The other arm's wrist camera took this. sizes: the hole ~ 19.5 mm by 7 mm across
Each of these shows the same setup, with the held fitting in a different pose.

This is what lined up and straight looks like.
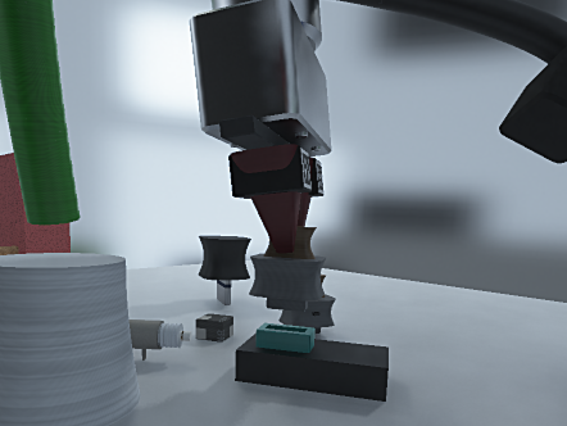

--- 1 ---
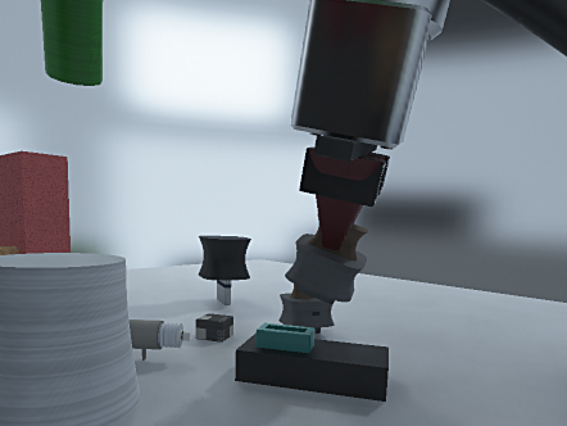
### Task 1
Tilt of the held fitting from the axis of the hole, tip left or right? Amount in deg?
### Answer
Left, 15°
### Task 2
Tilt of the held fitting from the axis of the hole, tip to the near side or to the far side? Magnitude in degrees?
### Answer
Far side, 14°
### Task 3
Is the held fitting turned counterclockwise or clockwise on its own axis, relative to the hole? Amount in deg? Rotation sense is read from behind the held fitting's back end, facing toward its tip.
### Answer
0°
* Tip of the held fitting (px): (315,295)
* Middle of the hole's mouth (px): (286,328)
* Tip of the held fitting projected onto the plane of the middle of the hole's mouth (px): (314,325)

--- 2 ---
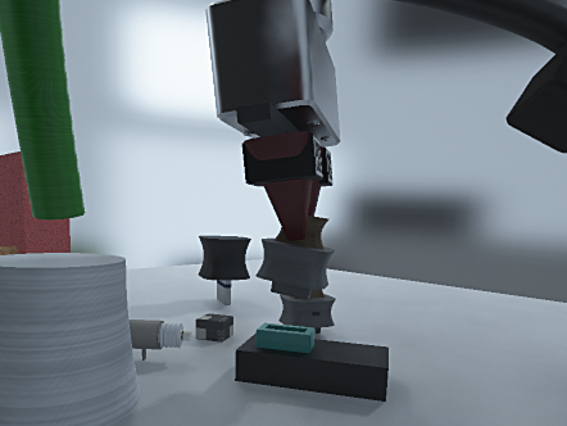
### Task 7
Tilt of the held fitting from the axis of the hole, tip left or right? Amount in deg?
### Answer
Left, 7°
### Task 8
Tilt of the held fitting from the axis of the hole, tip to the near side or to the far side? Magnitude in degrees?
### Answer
Far side, 1°
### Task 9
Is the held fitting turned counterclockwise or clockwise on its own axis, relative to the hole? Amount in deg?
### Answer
0°
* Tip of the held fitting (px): (290,294)
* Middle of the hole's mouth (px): (286,328)
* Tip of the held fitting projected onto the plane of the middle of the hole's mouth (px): (289,326)

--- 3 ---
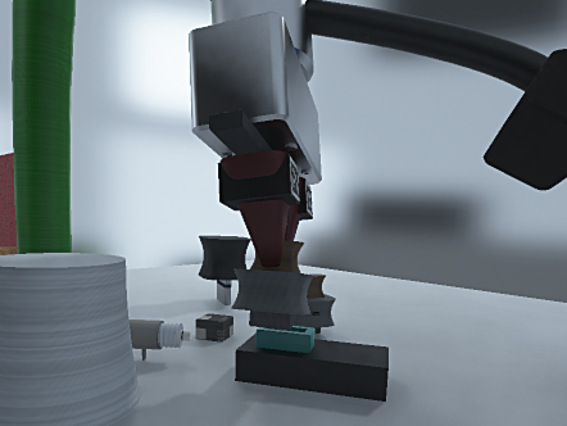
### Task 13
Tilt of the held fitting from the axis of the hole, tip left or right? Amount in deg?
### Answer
Left, 2°
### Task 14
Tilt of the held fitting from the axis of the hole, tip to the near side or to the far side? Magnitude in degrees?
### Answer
Near side, 11°
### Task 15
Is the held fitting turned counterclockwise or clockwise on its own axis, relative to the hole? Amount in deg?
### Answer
0°
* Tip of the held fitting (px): (270,327)
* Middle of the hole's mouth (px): (286,328)
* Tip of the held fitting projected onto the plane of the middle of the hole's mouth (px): (270,334)

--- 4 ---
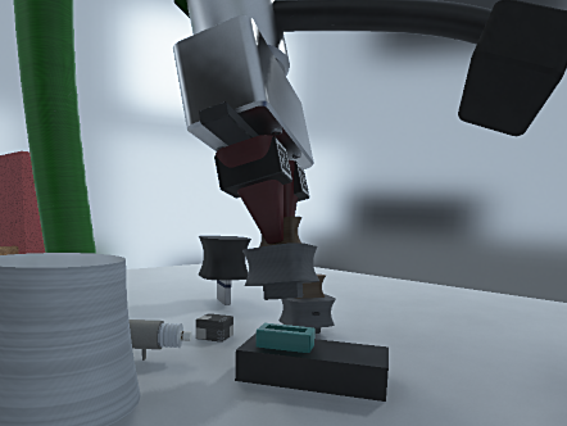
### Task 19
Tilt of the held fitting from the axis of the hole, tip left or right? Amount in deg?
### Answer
Right, 6°
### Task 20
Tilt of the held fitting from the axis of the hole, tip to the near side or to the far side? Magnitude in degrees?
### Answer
Near side, 12°
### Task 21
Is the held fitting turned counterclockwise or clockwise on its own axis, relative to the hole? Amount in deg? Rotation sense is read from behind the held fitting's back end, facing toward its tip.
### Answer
Clockwise, 13°
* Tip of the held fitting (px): (283,298)
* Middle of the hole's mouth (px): (286,328)
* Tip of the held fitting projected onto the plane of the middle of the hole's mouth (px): (282,324)

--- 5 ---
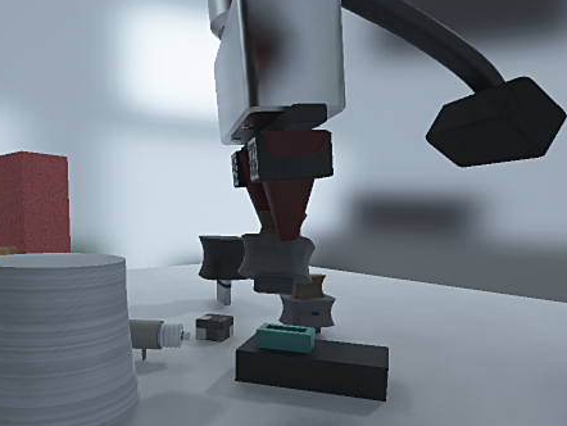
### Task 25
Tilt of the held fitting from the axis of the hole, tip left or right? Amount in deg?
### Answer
Left, 4°
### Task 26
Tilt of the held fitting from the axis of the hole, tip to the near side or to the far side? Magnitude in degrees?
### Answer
Near side, 18°
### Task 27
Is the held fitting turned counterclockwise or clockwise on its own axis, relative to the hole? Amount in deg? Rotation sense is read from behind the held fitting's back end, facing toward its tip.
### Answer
0°
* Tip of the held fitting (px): (273,293)
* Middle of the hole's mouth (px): (286,328)
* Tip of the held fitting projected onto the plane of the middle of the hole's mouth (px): (272,328)

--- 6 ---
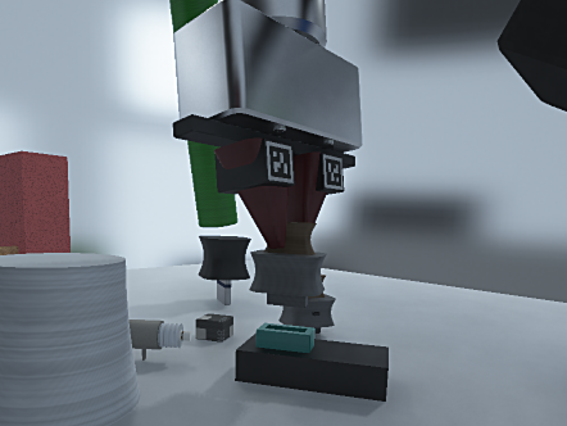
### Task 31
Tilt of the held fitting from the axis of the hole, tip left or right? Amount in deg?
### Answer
0°
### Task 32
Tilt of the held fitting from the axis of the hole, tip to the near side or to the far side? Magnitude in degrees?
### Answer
0°
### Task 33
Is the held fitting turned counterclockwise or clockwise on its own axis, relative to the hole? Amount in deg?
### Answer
0°
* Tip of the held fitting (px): (287,304)
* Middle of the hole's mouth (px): (286,328)
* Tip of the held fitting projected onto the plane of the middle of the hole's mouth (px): (286,328)
